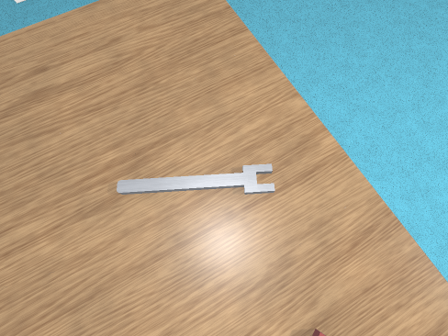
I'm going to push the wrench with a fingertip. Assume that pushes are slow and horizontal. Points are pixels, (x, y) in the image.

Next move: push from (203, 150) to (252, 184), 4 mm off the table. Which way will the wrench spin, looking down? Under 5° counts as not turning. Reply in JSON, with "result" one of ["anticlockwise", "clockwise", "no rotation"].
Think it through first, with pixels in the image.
In the image, it goes mostly right.
The center of mass is at (203, 182).
The push's line passes above the center of mass.
Pushing right, above the center of mass, turns it clockwise.
Answer: {"result": "clockwise"}
